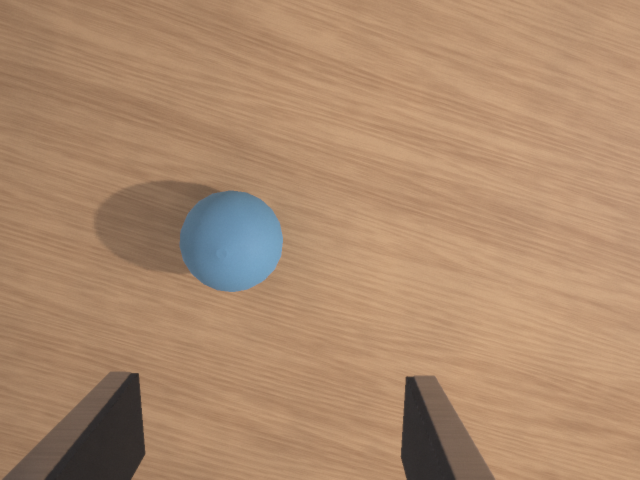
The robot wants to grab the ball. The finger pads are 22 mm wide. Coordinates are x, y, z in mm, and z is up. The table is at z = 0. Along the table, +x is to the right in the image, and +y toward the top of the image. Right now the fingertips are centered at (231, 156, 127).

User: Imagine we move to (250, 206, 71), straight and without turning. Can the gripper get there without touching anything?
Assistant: Yes.

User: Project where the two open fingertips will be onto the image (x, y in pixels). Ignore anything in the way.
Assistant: (250, 182) and (433, 185)

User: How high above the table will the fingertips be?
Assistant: 71 mm

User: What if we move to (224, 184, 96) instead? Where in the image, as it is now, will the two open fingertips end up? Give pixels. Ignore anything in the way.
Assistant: (152, 267) and (364, 270)

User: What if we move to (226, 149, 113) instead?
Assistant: (148, 407) and (374, 410)
